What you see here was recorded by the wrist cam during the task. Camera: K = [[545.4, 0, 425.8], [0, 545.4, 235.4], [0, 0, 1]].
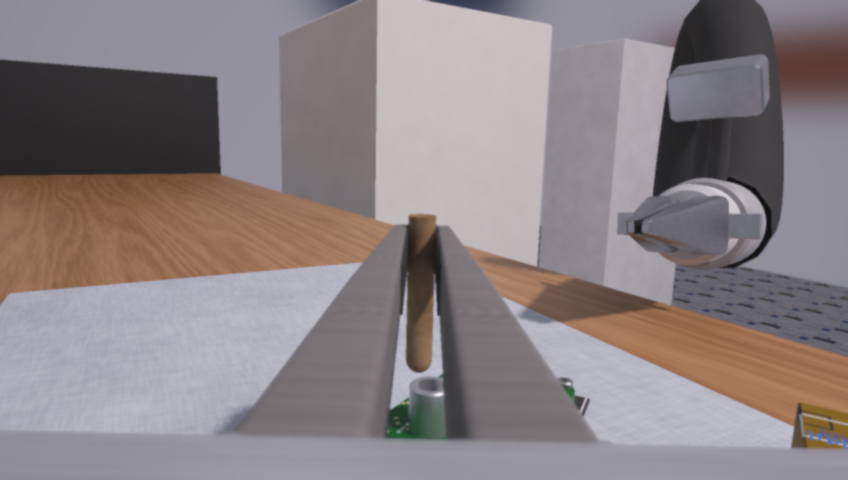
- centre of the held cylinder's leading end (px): (418, 371)
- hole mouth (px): (430, 384)
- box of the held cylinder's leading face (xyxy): [412, 369, 424, 374]
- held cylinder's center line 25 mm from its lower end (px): (420, 296)
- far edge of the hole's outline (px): (430, 378)
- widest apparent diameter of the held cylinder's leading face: 12 px
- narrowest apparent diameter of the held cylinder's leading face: 5 px
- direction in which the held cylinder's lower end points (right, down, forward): [-0.03, 0.98, 0.17]
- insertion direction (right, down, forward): [-0.03, 0.98, 0.17]
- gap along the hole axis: 8 mm
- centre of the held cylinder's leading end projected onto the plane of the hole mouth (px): (417, 395)
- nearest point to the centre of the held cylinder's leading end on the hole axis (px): (431, 362)
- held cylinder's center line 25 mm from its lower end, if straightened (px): (420, 296)

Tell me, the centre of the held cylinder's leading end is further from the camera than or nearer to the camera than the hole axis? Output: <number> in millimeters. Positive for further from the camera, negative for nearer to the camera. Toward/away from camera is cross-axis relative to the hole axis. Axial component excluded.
-8

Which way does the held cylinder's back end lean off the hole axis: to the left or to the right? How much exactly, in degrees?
0°
